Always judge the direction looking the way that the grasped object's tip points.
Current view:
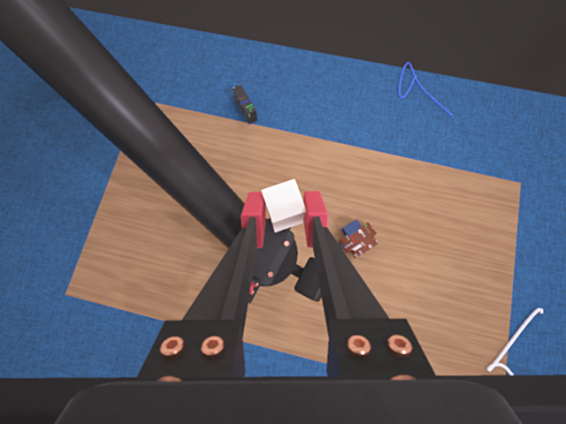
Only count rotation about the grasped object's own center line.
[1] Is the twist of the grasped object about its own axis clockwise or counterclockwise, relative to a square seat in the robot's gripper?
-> counterclockwise
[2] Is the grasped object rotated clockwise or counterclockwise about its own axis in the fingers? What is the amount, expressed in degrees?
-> counterclockwise, 19°
